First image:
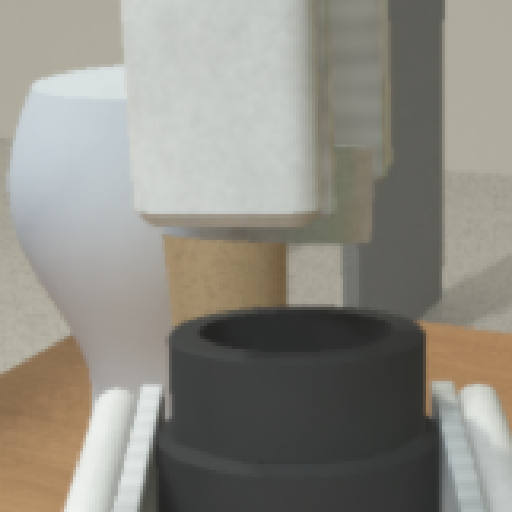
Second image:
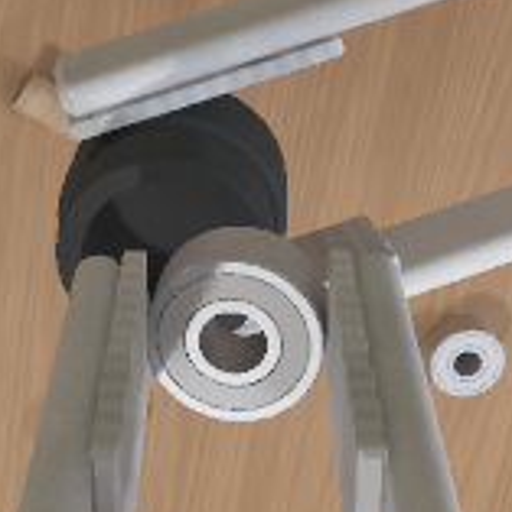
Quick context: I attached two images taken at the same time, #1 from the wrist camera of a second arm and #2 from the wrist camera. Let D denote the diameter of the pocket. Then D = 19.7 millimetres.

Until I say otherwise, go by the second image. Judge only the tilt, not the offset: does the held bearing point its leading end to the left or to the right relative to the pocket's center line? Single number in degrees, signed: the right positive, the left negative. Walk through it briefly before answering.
Leading end at [242, 305]
10 mm back along its center line: [231, 350]
If it were straight, that would be at [239, 353]
The difference has a component of 8.9 px to the left
At about 9.77 px/mm, that's 8.9 / 9.77 = 0.9 mm
Its back end leans asin(0.9 / 10) = 5° that way, so its leading end points to the right
Final answer: 5
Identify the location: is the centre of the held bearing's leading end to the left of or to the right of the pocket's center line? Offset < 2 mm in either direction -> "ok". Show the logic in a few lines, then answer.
Leading end at [242, 305], pocket at [164, 259]
Gap along the axis ≈ 10.7 mm
Pushed straight in, it lands at [246, 260]
Its miss has a component of 81.5 px to the right
Scale that way ≈ 8.48 px/mm
Offset = 81.5 / 8.48 = 9.6 mm
Final answer: Right
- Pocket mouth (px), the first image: [296, 329]
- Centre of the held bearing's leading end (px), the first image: [266, 236]
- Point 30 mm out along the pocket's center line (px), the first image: [292, 22]
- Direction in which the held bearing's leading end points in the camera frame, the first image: [-0.04, 0.99, 0.10]
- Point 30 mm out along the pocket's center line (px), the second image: [134, 402]
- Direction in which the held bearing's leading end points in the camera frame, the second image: [0.12, -0.32, 0.94]
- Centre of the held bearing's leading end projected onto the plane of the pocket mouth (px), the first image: [268, 351]
